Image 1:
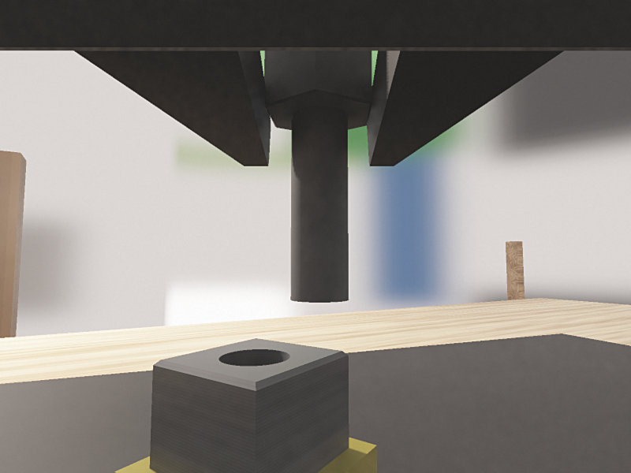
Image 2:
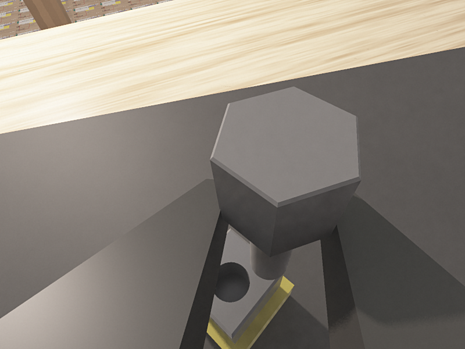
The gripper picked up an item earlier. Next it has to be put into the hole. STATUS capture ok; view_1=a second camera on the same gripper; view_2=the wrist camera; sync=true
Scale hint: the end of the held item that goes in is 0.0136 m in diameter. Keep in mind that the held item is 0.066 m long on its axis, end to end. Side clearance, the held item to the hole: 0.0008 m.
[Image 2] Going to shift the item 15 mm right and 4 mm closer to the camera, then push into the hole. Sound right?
Not yet. That move goes the wrong way. Move the item 15 mm left and 4 mm closer to the camera. Then guide it straight in.
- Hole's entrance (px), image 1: (255, 356)
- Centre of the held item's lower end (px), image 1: (319, 299)
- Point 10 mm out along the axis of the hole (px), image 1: (255, 309)
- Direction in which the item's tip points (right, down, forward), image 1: [0.00, 1.00, -0.08]
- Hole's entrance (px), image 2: (230, 281)
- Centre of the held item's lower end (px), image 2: (268, 260)
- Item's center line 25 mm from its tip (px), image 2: (272, 232)
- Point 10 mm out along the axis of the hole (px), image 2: (228, 274)
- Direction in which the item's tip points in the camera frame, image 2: [0.05, 0.58, 0.81]
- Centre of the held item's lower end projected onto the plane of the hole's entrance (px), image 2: (267, 270)
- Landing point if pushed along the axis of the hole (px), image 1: (319, 350)
